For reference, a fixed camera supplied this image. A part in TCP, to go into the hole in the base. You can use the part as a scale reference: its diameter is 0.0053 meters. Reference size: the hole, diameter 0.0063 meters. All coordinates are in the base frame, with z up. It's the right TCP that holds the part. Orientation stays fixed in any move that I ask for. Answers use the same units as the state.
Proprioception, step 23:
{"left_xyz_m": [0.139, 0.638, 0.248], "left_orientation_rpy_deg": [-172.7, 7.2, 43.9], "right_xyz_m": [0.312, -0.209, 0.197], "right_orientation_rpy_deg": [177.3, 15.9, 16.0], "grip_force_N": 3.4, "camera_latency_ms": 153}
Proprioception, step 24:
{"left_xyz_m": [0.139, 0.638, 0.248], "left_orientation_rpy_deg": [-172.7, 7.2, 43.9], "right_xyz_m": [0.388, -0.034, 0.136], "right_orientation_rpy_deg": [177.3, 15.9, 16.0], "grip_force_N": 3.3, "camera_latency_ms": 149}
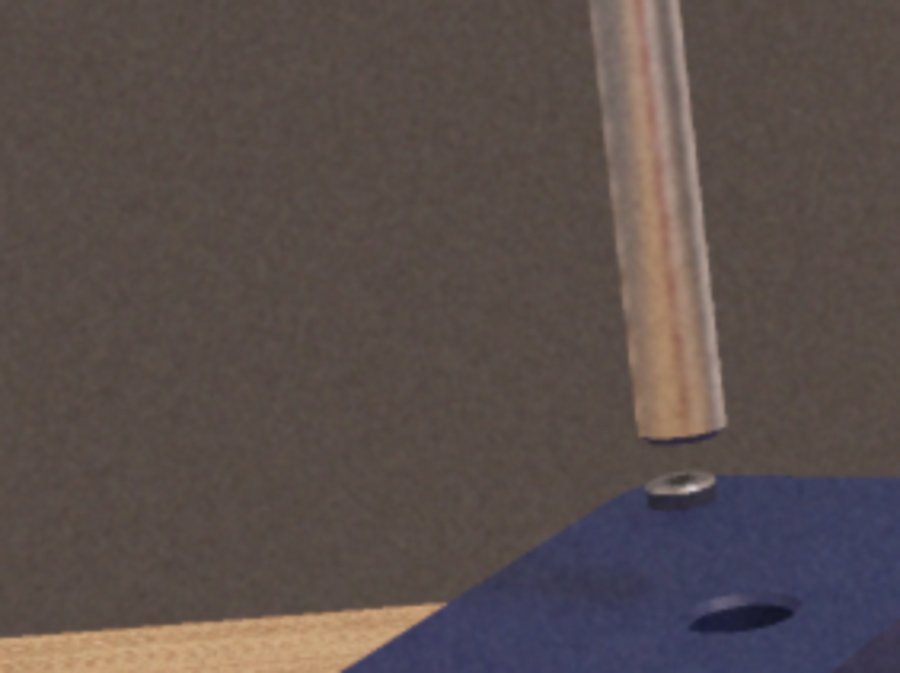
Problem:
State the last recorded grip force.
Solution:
3.3 N

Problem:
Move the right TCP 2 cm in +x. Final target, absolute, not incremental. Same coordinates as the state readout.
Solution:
[0.408, -0.034, 0.136]
